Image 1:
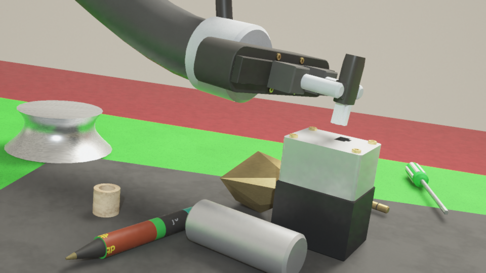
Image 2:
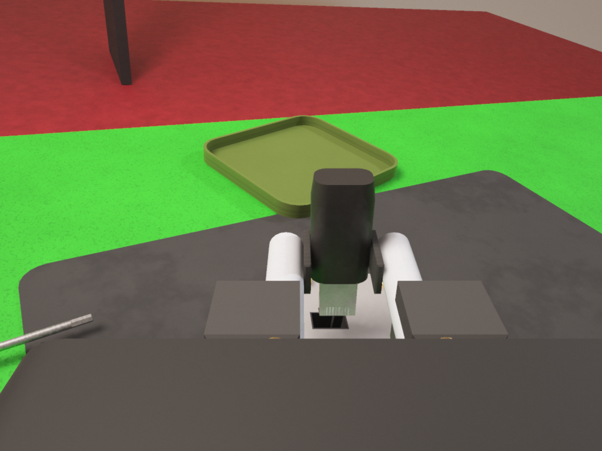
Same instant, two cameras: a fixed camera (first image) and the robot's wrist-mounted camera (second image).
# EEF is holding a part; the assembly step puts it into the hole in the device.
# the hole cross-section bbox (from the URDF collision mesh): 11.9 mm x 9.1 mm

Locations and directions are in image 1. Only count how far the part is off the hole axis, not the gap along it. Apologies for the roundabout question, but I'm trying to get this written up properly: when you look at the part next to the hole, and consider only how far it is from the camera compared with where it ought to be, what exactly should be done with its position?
Move it closer to the camera
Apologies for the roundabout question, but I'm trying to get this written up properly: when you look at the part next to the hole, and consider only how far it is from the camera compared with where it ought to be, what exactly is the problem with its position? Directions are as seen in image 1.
It's too far from the camera
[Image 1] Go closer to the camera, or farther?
Closer.
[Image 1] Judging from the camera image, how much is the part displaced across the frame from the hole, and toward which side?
4 mm toward the left
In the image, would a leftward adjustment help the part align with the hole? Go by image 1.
No
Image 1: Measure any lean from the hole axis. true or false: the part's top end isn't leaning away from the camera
false
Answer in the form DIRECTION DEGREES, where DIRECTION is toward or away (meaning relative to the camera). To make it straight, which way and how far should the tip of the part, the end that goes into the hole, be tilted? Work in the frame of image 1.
away 4
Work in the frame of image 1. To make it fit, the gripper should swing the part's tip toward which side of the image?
Right
